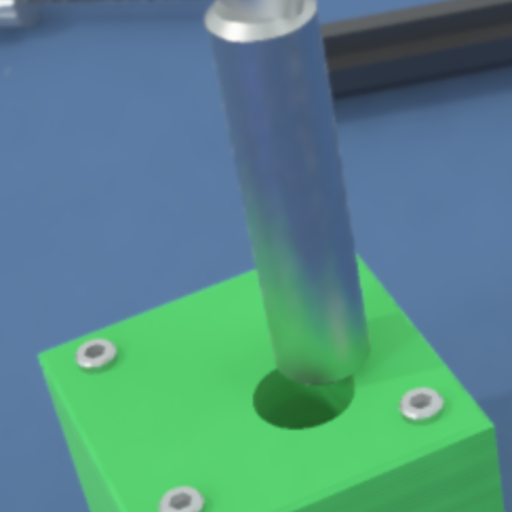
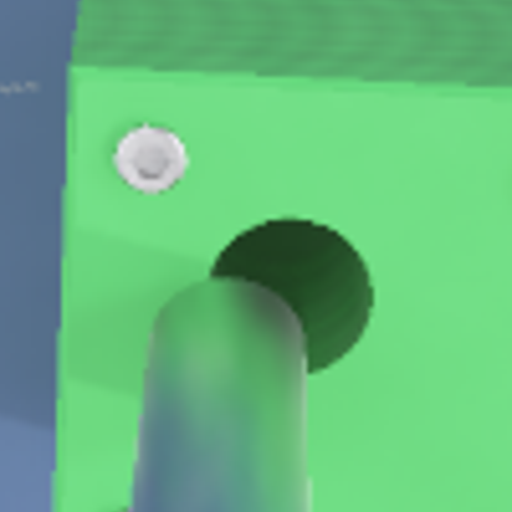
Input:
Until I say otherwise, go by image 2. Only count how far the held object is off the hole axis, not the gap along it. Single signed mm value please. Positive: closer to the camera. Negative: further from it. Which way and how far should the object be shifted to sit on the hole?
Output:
3
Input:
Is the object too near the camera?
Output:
No
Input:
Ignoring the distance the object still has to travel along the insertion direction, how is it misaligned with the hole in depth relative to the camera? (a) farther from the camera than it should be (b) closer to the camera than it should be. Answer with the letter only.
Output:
a
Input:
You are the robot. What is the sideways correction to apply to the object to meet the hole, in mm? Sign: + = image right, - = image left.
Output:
+4 mm
